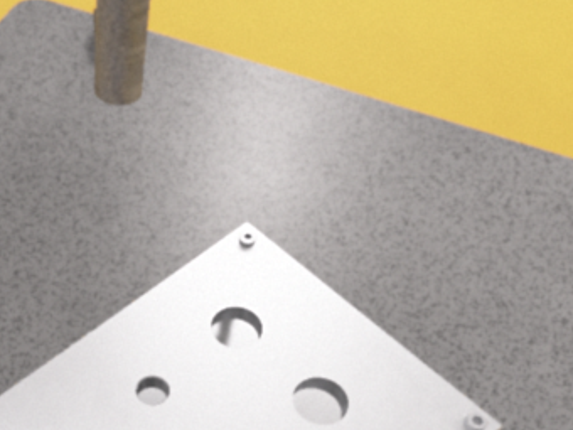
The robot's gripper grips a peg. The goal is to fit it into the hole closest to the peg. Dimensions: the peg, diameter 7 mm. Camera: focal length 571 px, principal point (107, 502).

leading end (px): (117, 90)
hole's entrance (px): (152, 390)
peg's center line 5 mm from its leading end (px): (120, 51)
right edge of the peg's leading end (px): (141, 92)
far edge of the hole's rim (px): (153, 376)
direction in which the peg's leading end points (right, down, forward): [-0.05, 0.42, 0.91]
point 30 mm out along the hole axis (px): (158, 318)
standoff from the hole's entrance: 80.4 mm
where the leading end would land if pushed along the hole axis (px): (120, 391)
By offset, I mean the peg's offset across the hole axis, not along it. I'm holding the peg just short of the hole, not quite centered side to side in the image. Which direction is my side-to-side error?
Leftward.
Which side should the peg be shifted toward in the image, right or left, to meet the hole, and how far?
Right, 8.8 mm
